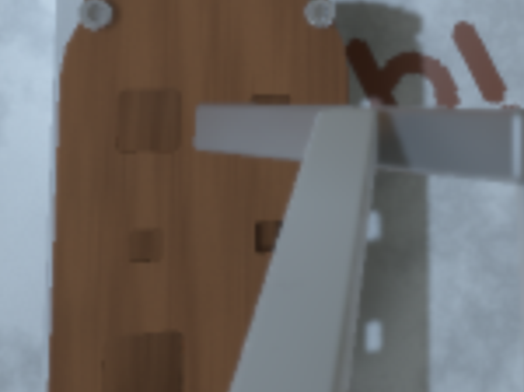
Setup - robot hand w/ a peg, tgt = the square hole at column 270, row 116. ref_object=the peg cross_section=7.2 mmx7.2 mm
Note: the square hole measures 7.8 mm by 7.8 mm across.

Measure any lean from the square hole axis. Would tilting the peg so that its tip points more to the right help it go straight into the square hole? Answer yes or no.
yes

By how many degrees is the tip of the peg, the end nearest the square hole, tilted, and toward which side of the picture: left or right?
19° to the left

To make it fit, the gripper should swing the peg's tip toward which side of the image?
Right

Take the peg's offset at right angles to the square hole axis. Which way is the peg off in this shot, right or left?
It's off to the left.

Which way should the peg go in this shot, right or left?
It should go right.
